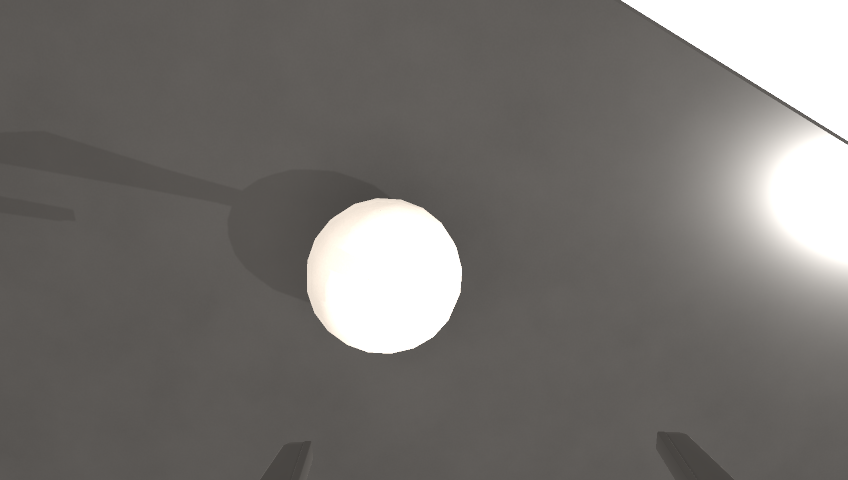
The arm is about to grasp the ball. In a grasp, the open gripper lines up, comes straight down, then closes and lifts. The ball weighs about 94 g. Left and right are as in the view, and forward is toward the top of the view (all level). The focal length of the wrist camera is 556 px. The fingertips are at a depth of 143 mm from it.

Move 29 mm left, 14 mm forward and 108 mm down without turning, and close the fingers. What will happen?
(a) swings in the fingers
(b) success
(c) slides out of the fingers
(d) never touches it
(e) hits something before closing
b

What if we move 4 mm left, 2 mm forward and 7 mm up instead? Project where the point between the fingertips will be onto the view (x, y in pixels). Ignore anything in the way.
(469, 455)

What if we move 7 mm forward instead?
(484, 421)

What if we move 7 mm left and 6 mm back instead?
(457, 463)
